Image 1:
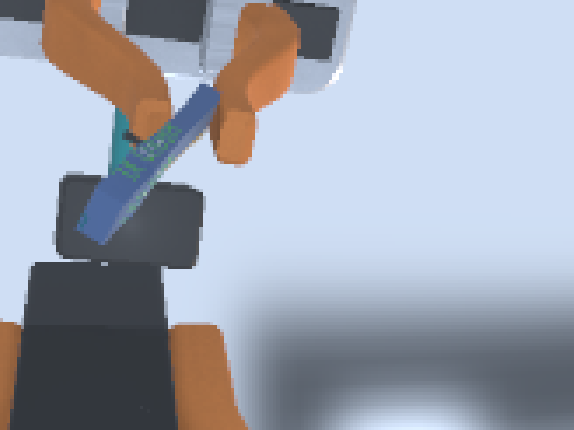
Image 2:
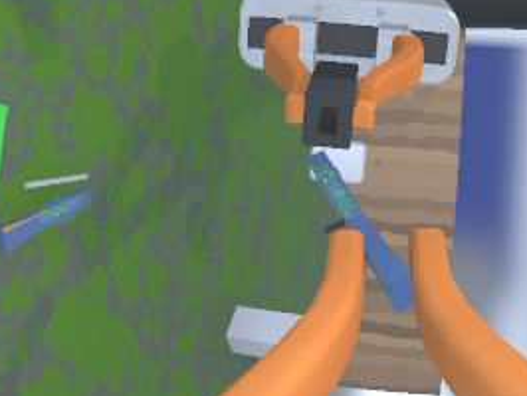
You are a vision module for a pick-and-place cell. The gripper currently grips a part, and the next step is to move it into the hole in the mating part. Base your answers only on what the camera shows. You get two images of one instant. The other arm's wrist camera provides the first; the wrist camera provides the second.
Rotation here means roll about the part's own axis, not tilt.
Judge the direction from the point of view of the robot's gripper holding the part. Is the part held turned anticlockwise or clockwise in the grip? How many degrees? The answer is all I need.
17.7° anticlockwise
